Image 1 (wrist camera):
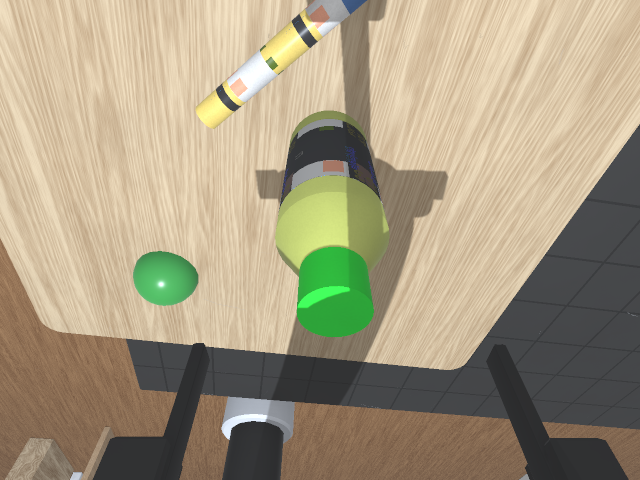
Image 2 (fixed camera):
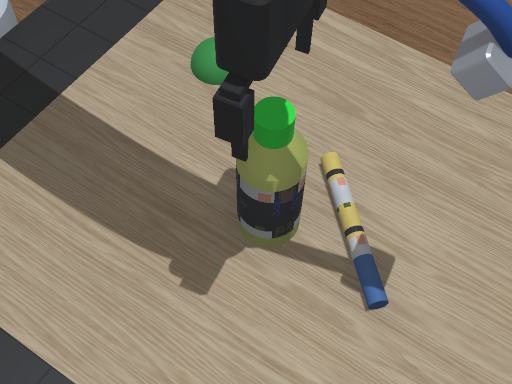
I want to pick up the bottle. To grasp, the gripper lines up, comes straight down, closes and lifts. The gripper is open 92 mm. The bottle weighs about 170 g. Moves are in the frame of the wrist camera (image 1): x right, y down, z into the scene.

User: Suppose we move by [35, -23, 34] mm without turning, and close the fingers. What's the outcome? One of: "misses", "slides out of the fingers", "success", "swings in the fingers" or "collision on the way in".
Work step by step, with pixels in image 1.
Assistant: Open fingertips: [316, 270] and [533, 271]
Their height above the table: 115 mm
Way in: a finger hits the bottle at [306, 309].
Answer: collision on the way in

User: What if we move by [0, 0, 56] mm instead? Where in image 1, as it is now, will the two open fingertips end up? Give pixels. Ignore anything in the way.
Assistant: [244, 314] and [434, 315]

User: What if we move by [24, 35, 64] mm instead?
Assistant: [294, 381] and [476, 382]

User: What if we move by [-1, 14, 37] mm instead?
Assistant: [233, 356] and [446, 356]

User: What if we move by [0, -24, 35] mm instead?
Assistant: [233, 267] and [450, 268]

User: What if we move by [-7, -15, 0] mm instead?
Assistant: [187, 304] and [468, 305]

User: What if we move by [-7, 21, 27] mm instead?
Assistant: [211, 382] and [439, 382]

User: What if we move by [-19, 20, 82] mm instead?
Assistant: [220, 340] and [386, 341]

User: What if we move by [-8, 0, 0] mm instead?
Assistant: [183, 350] and [463, 351]
